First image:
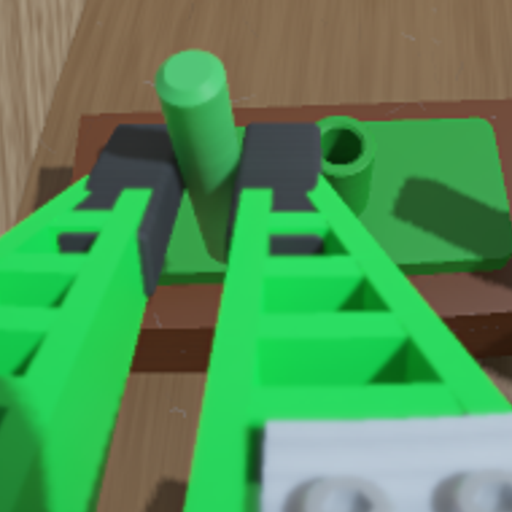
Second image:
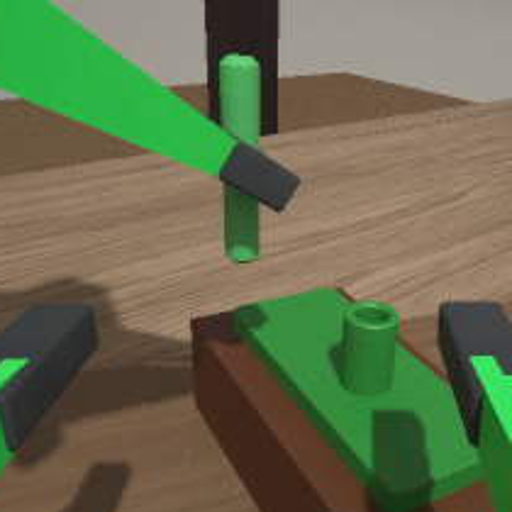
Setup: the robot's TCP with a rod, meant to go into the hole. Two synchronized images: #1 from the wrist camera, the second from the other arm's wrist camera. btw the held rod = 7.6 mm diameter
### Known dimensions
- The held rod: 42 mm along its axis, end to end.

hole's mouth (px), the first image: (339, 144)
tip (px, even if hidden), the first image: (230, 244)
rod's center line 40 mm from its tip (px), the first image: (190, 81)
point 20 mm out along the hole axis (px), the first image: (343, 74)
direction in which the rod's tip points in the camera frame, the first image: [0.01, 0.55, 0.83]
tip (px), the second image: (242, 258)
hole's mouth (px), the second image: (372, 313)
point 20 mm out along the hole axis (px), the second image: (379, 230)
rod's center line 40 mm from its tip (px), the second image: (239, 67)
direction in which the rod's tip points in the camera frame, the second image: [-0.07, 0.88, 0.46]
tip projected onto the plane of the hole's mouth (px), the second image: (243, 298)
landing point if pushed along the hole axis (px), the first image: (236, 270)
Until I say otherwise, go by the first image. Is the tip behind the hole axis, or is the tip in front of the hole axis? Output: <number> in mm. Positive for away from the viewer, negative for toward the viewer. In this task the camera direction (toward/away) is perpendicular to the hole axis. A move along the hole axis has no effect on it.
-23.3
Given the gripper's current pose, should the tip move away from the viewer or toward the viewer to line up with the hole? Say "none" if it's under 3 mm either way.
away
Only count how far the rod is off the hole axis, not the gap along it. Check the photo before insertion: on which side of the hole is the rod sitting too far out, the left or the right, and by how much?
The left, 18.5 mm
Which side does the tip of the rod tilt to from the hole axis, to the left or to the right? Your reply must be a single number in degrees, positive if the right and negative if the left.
1.2
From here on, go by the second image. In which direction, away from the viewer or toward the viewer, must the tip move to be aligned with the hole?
toward
